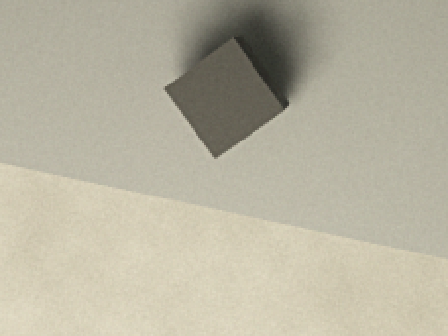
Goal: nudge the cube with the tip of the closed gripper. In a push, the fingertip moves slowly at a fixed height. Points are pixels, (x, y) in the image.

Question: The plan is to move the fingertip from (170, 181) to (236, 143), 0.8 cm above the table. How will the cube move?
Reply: It slides, and turns counterclockwise by about 35° (seen from above).
